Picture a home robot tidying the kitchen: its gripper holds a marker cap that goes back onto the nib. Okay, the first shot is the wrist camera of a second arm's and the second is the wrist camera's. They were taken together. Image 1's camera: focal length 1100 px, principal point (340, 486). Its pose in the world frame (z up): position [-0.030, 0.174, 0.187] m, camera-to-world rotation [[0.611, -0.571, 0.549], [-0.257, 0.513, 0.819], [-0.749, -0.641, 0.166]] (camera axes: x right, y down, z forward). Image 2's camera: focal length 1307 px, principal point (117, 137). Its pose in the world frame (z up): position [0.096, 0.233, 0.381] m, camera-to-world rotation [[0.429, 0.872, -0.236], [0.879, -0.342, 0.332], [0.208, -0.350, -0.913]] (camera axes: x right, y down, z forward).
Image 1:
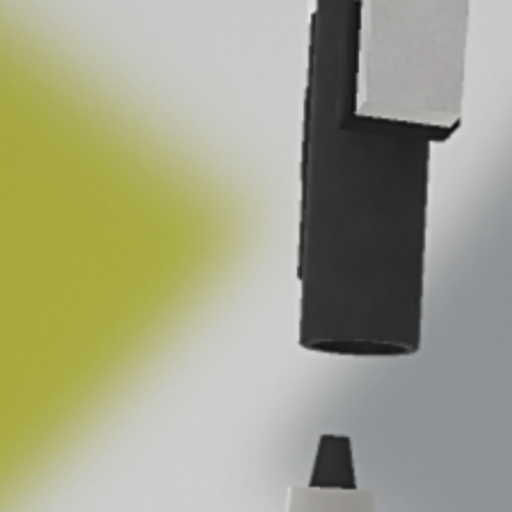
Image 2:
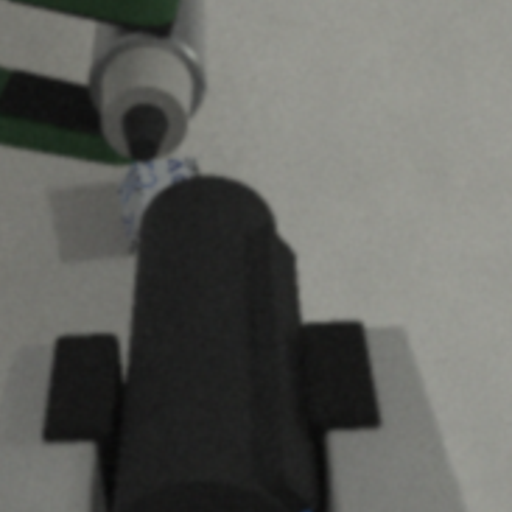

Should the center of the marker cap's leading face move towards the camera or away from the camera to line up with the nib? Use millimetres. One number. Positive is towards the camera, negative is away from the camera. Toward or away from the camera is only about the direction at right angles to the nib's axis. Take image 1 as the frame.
9.2

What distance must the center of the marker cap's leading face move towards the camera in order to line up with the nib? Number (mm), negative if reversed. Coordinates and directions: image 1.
9.2
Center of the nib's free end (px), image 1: (335, 436)
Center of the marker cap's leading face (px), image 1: (359, 348)
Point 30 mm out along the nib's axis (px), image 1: (346, 222)
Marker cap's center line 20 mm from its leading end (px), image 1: (365, 213)
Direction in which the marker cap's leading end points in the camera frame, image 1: [-0.05, 1.00, -0.01]
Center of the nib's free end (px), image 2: (143, 150)
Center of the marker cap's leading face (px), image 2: (207, 232)
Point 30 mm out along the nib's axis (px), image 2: (135, 280)
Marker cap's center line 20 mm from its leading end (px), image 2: (207, 329)
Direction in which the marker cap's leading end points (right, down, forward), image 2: [0.06, -0.50, 0.87]
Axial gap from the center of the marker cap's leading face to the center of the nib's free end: 14.0 mm
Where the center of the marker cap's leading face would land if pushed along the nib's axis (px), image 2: (206, 175)
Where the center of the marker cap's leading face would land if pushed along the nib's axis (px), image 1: (354, 442)

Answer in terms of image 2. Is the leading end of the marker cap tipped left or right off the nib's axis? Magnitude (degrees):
1° right
